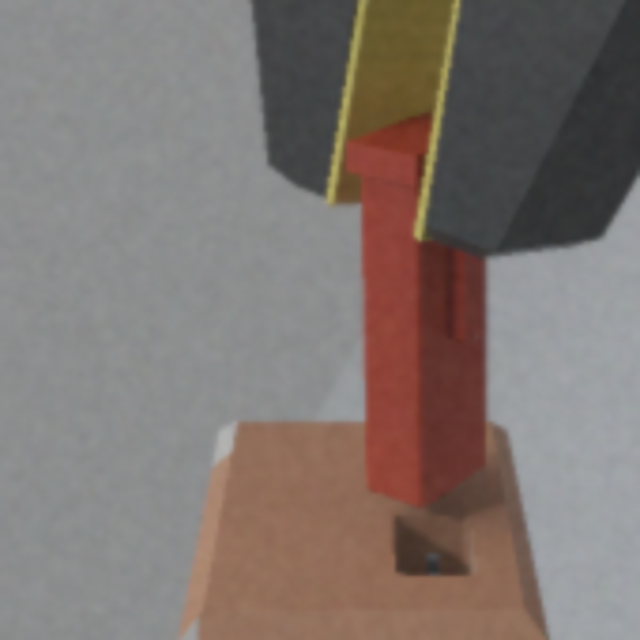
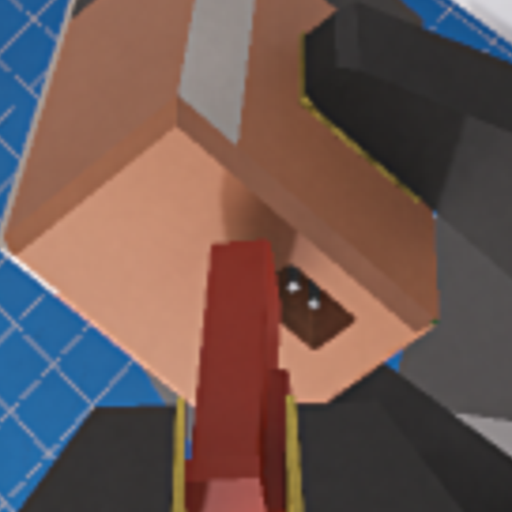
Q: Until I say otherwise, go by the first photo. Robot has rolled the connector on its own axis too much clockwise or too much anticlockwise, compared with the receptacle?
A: clockwise
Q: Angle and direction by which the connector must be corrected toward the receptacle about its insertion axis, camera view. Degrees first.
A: 38° counterclockwise
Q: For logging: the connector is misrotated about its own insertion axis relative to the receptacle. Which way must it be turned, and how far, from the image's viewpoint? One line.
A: counterclockwise 38 degrees
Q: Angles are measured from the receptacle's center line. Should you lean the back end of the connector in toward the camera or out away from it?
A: away
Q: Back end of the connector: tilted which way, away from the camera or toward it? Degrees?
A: Toward the camera, 3°
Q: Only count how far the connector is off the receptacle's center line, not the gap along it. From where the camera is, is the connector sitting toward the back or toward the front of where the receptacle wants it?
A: back
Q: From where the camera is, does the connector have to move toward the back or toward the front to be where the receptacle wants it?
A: front
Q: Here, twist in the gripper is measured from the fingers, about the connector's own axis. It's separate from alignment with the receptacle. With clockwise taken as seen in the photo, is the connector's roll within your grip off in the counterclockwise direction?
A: Yes
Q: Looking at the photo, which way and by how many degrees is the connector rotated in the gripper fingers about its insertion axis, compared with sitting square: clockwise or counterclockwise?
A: counterclockwise, 7°
